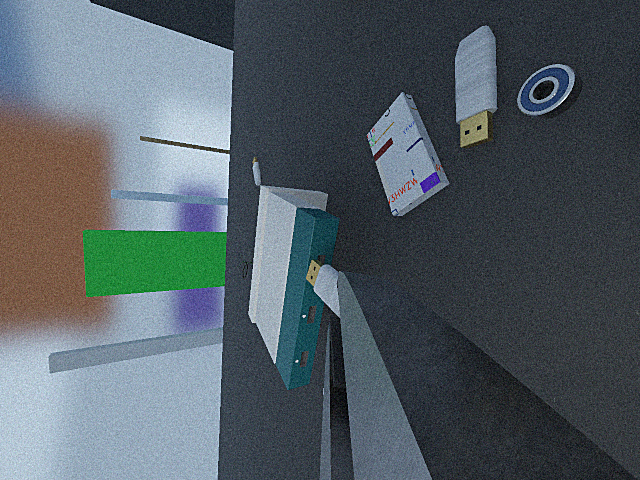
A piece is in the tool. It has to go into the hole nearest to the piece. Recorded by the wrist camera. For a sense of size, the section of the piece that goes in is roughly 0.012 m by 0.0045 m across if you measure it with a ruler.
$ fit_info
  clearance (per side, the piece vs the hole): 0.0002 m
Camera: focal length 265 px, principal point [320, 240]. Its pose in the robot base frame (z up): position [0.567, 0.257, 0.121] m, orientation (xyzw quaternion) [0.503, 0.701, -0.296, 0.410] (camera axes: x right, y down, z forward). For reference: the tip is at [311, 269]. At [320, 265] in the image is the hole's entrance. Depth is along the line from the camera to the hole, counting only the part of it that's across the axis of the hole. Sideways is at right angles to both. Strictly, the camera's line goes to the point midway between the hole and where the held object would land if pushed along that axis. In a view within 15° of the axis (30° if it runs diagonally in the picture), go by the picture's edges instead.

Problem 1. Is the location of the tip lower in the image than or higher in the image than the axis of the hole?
lower

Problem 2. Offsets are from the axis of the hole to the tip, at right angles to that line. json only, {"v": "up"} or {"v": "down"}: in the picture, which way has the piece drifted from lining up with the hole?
{"v": "down"}

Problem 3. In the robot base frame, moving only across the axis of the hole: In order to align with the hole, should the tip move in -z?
yes

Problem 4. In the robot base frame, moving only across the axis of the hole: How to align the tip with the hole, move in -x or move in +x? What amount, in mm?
2.0 mm -x

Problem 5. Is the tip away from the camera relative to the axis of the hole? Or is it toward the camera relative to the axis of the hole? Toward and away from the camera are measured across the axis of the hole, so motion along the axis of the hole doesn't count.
toward

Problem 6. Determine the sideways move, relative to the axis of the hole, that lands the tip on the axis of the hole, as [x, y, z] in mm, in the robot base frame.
[-2.0, 0.0, -5.5]

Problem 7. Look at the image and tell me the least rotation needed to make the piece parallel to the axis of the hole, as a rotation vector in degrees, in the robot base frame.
[1, 0, 0]

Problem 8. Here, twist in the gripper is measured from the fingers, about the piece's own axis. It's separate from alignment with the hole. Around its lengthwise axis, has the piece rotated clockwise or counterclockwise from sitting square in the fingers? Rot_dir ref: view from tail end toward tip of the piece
clockwise

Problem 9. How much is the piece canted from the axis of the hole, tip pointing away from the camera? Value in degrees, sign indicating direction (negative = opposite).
0

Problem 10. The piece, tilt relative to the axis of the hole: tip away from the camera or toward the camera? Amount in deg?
0 deg

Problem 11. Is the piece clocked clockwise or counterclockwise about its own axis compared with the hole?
clockwise

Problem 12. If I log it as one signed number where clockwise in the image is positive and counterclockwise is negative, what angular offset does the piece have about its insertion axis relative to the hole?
10°

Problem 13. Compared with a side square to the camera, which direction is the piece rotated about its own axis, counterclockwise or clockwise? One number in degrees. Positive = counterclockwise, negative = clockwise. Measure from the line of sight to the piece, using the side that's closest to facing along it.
29

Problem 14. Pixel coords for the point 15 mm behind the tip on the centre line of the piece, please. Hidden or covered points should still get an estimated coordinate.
[324, 280]

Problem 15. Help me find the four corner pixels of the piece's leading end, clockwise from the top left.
[311, 259], [318, 260], [312, 279], [305, 278]

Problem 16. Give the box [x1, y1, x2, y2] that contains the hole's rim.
[314, 255, 325, 275]

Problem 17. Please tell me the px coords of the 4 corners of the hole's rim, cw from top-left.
[318, 255], [325, 255], [322, 274], [314, 275]

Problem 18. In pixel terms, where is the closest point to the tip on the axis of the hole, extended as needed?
[320, 265]

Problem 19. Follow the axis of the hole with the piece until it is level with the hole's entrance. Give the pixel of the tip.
[311, 268]

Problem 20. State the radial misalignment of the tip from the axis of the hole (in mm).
5.8

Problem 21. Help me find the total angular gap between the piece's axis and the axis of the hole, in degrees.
1
